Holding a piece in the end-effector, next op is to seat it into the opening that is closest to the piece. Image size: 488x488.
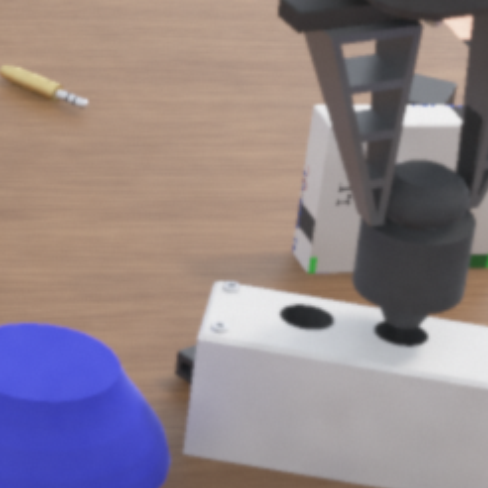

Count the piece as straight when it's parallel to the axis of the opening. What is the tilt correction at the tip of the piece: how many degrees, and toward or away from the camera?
4° toward the camera

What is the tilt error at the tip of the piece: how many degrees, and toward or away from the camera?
4° away from the camera
